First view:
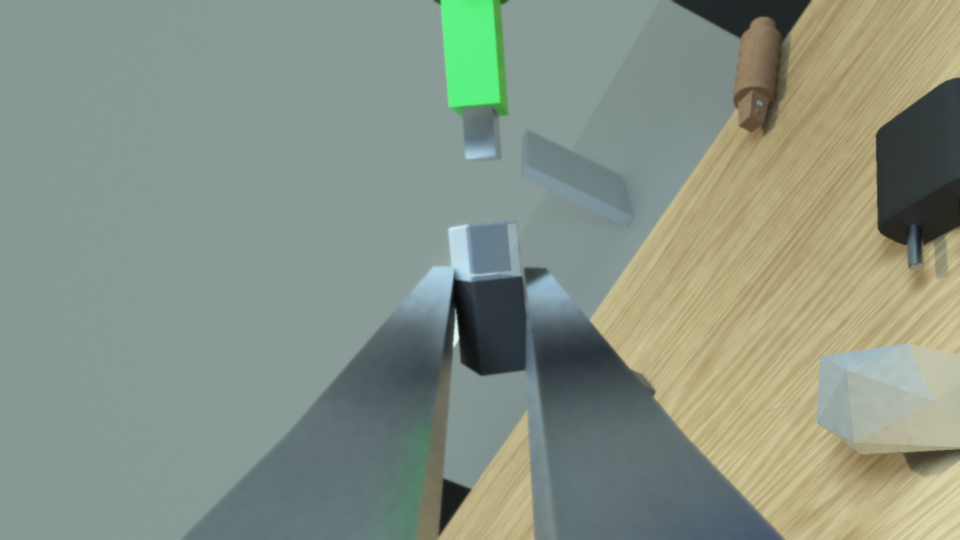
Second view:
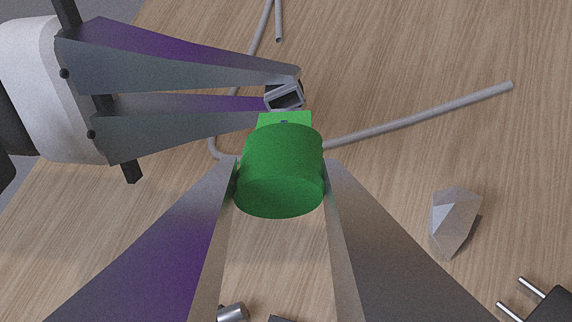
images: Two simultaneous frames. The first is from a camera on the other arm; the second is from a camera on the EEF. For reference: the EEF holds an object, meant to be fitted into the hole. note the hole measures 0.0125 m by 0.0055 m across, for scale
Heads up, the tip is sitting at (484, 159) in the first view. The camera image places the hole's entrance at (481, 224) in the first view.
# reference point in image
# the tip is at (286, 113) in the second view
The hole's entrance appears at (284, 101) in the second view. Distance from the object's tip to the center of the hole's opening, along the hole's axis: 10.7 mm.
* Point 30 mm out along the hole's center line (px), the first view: (464, 43)
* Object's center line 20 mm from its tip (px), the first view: (475, 37)
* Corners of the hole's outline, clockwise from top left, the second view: (267, 101), (295, 89), (301, 101), (273, 113)
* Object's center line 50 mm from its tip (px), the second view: (280, 174)
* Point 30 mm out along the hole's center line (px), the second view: (284, 128)
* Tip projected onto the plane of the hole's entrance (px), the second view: (286, 105)
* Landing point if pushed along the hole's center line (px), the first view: (490, 223)
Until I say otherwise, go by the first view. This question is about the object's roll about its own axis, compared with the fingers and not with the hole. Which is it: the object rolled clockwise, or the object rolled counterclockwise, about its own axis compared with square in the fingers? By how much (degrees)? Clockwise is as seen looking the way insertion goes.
Counterclockwise, 6°
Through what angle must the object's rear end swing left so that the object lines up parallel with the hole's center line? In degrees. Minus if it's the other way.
+1
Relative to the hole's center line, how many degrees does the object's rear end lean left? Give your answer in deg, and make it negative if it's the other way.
-1
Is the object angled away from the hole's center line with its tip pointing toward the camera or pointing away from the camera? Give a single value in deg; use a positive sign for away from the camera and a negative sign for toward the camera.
+3
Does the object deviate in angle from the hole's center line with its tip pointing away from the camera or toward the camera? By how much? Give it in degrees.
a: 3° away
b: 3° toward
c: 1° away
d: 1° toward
a
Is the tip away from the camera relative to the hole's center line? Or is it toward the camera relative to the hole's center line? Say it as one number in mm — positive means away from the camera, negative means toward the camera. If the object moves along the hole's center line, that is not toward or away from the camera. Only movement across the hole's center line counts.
+0.6
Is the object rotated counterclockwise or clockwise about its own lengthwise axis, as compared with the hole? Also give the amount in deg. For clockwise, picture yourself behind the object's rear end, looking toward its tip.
Clockwise, 20°
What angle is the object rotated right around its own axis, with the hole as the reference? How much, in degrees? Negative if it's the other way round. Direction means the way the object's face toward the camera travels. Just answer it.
-20
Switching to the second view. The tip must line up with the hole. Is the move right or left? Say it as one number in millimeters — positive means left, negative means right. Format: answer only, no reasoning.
+0.8
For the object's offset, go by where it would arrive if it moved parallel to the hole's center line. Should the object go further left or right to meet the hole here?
left
